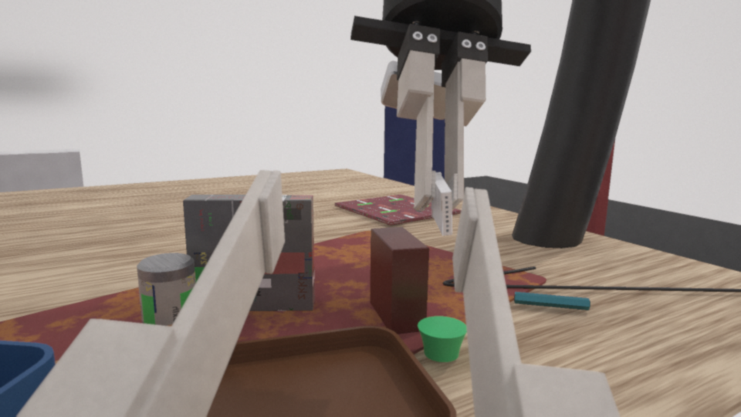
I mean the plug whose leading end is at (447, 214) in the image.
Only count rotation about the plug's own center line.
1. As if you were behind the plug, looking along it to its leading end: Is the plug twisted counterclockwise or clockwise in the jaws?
Clockwise
